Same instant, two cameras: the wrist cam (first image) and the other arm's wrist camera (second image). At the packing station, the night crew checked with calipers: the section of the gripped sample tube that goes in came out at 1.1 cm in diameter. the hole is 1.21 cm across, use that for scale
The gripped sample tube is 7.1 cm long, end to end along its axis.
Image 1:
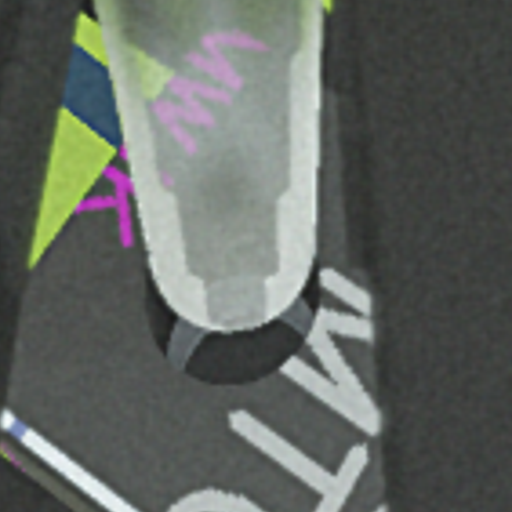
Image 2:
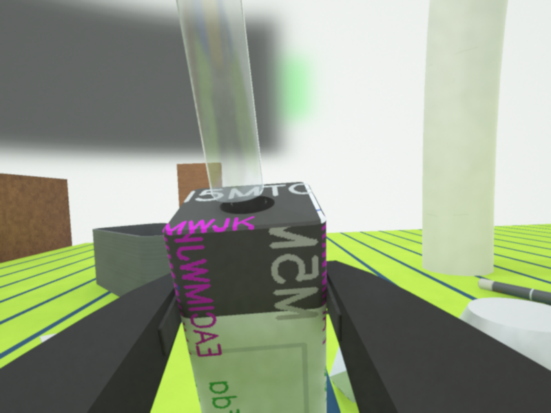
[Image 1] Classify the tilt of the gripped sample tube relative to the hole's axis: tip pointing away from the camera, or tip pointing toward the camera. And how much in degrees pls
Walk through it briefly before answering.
Tip at [232, 248]
30 mm back along its center line: [217, 68]
If it were straight, that would be at [204, 85]
The difference has a component of 13.6 px away from the camera
At about 18.11 px/mm, that's 13.6 / 18.11 = 0.8 mm
Its tail end leans asin(0.8 / 30) = 2° that way, so its tip points toward the camera
Answer: toward, 2 degrees
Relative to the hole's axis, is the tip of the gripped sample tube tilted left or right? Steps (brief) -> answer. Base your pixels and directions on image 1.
Tip at [232, 248]
30 mm back along its center line: [217, 68]
If it were straight, that would be at [204, 85]
The difference has a component of 14.9 px right
At about 18.95 px/mm, that's 14.9 / 18.95 = 0.8 mm
Its tail end leans asin(0.8 / 30) = 2° that way, so its tip points left
Answer: left
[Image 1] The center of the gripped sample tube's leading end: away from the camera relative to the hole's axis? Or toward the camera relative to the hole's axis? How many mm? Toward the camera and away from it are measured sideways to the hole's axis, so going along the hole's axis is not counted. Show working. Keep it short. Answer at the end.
Image 1: tip at [232, 248], hole at [232, 288]
Image 2: tip at [238, 194], hole at [247, 204]
Let g be the gap along the axis, d the offset away from image 1's camera, and s the offset to the right in image 1
s ≈ 0.5 mm
In image 1 it looks 2.4 mm out along the axis: 0.25 g + 0.97 d - 0.01 s = 2.4
In image 2 it looks 2.2 mm out along the axis: 0.95 g - 0.21 d + 0.24 s = 2.2
Solving: g = 2.6 mm, d = 1.8 mm
Answer: away, 1.8 mm
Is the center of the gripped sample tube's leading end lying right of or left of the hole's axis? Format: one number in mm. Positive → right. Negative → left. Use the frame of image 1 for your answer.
0.5
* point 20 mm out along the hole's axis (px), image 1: [215, 196]
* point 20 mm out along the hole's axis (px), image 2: [237, 107]
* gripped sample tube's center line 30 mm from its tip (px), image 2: [214, 32]
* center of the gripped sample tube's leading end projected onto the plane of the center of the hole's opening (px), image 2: [239, 206]
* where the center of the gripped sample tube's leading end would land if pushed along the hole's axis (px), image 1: [234, 259]
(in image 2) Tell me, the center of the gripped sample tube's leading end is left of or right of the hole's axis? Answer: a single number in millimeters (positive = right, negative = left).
-1.7
